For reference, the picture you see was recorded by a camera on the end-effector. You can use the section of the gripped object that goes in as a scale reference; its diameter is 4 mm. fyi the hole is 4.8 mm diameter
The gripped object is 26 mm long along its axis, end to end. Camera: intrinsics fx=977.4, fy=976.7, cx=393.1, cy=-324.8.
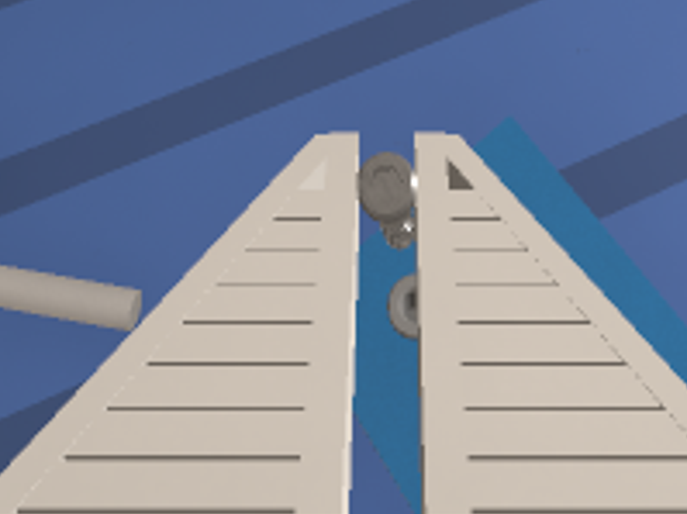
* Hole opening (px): (414, 305)
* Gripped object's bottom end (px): (399, 231)
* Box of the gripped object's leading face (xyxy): [383, 213, 416, 250]
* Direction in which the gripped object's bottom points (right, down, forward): [0.06, 0.63, 0.78]
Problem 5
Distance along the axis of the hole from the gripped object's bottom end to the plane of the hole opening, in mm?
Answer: Unclear from nearly end-on: about 68 to 90 mm. A side view would settle it.
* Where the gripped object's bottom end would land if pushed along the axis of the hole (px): (413, 342)
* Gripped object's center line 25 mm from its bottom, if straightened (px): (392, 168)
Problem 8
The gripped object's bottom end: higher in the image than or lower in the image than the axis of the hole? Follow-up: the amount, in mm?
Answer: Lower, 5.8 mm
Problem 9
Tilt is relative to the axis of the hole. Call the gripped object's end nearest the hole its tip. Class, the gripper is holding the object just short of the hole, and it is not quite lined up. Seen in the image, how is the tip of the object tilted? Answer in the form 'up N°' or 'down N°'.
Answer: up 4°
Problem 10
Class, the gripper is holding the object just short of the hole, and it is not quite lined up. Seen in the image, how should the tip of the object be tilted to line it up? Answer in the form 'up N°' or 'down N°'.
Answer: down 4°
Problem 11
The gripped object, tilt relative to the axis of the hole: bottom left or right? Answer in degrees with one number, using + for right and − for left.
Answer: 1
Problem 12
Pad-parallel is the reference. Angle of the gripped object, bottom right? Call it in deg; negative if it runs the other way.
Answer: 3
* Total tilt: 4°
